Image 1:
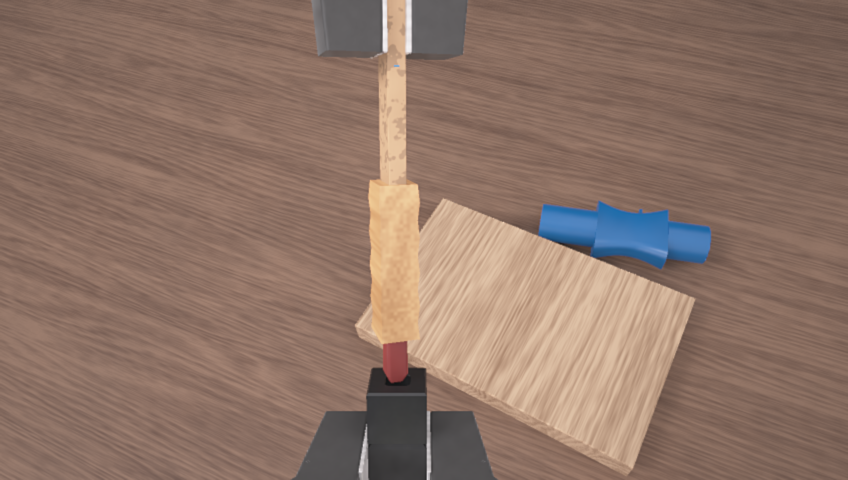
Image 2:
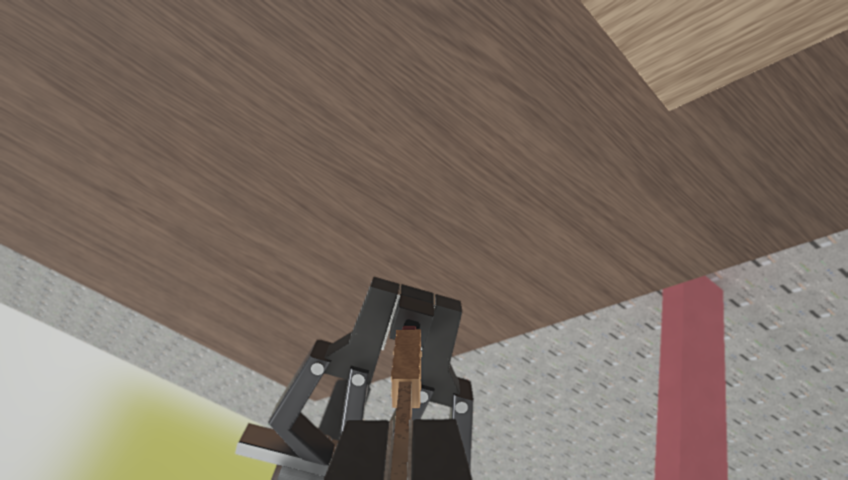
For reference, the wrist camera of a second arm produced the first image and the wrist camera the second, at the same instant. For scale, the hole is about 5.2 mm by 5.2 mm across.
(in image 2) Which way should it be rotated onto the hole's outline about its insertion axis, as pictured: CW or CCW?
CW
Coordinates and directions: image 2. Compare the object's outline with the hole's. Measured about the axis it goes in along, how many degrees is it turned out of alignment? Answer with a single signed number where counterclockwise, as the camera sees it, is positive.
+17 degrees
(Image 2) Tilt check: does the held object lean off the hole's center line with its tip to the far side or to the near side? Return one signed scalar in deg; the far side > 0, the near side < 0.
0
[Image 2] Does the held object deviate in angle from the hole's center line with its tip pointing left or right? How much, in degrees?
0 deg
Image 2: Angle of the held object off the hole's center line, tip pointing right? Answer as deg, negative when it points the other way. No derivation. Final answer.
0
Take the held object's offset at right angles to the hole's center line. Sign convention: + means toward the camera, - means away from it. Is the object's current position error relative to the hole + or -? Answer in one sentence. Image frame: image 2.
The error is -.
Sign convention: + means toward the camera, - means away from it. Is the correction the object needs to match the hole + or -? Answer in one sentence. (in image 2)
The correction is +.
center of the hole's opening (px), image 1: [397, 379]
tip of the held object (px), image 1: [395, 378]
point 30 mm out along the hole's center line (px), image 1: [396, 241]
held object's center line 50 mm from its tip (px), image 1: [392, 137]
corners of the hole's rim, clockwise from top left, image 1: [386, 374], [410, 374], [409, 385], [384, 385]
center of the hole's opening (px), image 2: [411, 327]
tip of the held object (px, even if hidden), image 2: [409, 330]
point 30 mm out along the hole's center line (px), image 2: [409, 370]
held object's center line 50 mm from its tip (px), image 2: [404, 411]
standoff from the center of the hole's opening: 0.6 mm
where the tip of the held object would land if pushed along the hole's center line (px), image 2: [409, 329]
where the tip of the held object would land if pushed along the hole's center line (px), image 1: [395, 381]
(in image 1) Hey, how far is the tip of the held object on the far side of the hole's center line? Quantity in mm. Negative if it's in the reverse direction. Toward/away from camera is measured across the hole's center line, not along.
-0.7
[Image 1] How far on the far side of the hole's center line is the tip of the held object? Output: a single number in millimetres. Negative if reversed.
-0.7
